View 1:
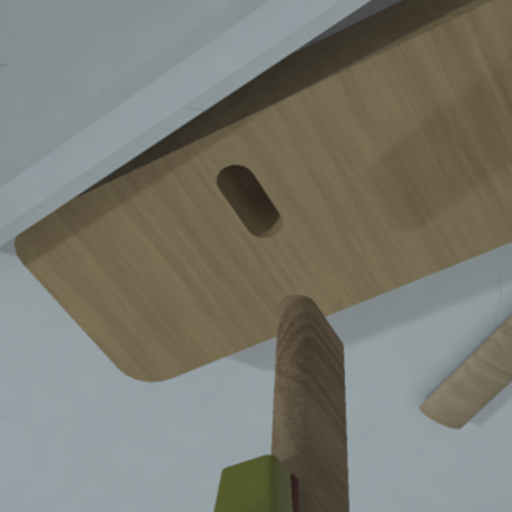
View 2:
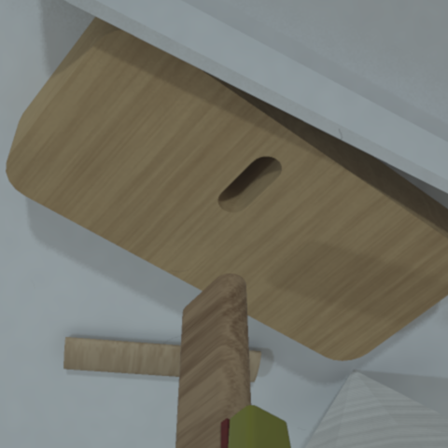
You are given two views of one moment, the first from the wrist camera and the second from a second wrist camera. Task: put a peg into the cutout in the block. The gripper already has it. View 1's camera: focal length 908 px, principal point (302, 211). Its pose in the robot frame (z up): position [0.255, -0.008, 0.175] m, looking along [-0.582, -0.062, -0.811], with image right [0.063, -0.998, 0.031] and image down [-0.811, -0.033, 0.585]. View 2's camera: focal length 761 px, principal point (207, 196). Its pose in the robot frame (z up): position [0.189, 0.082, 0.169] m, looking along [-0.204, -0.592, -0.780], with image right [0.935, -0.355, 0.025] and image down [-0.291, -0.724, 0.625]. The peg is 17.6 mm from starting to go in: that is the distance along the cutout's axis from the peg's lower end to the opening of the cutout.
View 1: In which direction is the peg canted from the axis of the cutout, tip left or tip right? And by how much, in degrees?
Right, 2 degrees
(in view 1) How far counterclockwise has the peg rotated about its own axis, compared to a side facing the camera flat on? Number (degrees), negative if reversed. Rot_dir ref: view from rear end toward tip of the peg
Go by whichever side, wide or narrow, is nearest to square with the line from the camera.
27
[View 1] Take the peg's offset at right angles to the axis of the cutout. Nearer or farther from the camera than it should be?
farther
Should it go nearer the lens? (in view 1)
Yes
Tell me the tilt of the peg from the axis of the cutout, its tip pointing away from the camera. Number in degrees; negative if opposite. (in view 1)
-1
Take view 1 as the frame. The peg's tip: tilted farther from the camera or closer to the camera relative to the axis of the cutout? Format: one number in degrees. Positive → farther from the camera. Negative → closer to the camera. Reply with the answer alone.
-1
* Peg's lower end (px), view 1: (311, 329)
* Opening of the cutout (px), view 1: (250, 202)
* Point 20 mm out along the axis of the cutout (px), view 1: (248, 279)
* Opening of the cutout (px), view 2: (249, 185)
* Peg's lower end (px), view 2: (213, 299)
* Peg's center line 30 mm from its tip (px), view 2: (212, 432)
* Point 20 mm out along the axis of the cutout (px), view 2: (257, 254)
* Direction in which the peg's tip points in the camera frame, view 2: [0.01, -0.60, 0.80]
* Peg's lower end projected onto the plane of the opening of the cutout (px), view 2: (211, 238)
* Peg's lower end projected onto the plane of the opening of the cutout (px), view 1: (307, 260)
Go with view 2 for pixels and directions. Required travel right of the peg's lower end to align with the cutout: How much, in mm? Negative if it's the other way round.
8.6
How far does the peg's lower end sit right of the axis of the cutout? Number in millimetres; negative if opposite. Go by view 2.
-8.6
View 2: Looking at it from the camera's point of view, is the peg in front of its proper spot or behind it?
behind
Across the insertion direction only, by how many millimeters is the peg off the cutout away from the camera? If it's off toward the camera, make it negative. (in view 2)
+13.4 mm
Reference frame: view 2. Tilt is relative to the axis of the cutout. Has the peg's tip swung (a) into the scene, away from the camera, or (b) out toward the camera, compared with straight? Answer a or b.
a
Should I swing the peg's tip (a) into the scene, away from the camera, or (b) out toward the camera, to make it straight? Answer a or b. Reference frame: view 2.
b
